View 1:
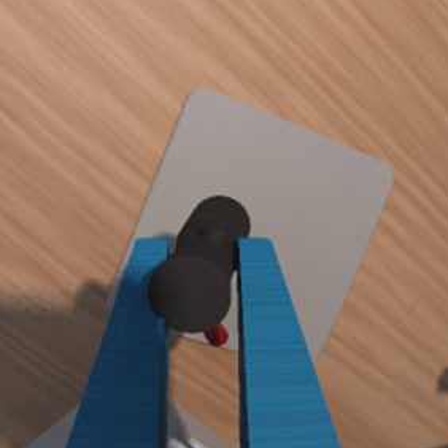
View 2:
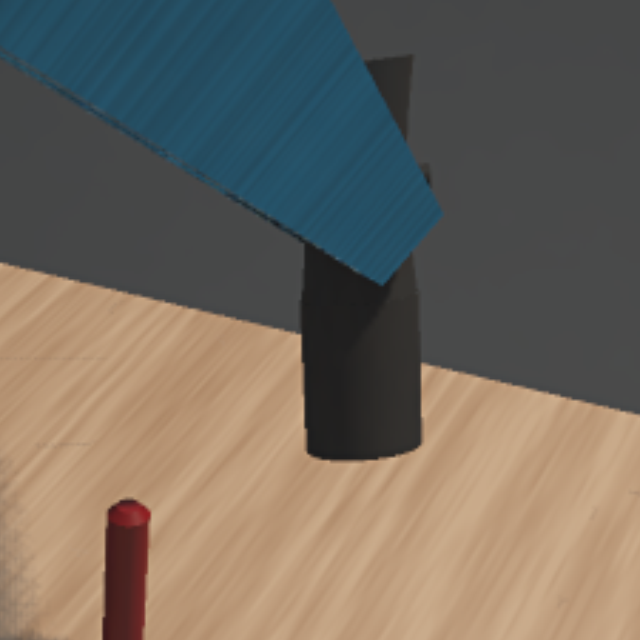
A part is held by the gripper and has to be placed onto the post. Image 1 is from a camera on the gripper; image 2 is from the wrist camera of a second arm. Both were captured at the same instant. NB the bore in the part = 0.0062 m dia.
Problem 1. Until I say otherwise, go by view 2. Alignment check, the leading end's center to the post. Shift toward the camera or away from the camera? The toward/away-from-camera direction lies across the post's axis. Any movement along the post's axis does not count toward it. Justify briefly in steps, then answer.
View 2: leading end at (363, 448), post at (128, 505)
View 1: leading end at (220, 224), post at (219, 339)
Let g be the gap along the axis, d the offset away from view 2's camera, and s the offset to the right in view 2
s ≈ 30.3 mm
In view 2 it looks 8.5 mm out along the axis: 0.83 g + 0.56 d - 0.05 s = 8.5
In view 1 it looks -24.3 mm out along the axis: 0.49 g - 0.68 d - 0.54 s = -24.3
Solving: g = 2.8 mm, d = 13.7 mm
So: toward
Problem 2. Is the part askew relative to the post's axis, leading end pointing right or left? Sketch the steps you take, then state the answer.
Leading end at (363, 448)
20 mm back along its center line: (359, 296)
If it were straight, that would be at (384, 312)
The difference has a component of 24.3 px left
At about 7.95 px/mm, that's 24.3 / 7.95 = 3.1 mm
Its back end leans asin(3.1 / 20) = 9° that way, so its leading end points right
So: right
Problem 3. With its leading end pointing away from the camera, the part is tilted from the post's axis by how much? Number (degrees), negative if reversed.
-20
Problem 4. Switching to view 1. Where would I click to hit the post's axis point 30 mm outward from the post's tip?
(253, 392)
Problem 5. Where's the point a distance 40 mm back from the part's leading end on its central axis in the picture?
(196, 279)
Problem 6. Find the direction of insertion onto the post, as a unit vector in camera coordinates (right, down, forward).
[-0.23, -0.03, 0.97]
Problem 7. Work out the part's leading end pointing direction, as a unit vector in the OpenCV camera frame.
[0.14, -0.04, 0.99]
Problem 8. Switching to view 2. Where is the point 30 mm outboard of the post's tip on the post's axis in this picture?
(137, 297)
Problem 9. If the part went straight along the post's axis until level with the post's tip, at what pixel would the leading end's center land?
(360, 466)
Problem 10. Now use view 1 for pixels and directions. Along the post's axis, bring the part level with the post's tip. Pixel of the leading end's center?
(217, 222)
